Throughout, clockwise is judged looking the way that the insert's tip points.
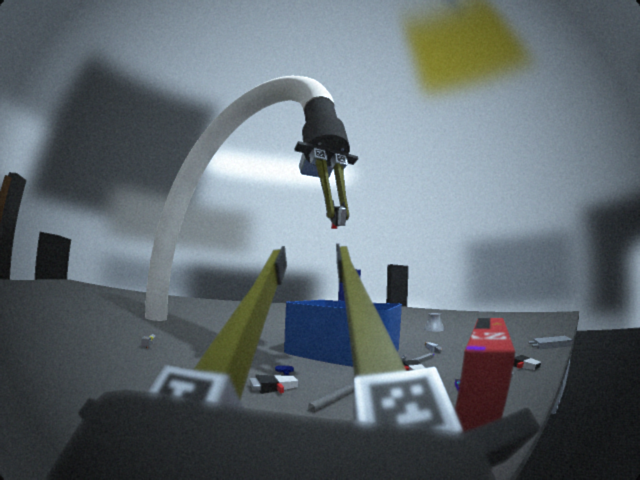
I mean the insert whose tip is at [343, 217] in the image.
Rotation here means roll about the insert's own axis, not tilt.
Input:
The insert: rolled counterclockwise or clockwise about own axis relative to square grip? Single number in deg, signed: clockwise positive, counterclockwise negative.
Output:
9
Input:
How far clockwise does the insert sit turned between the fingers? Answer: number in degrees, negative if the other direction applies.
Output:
9
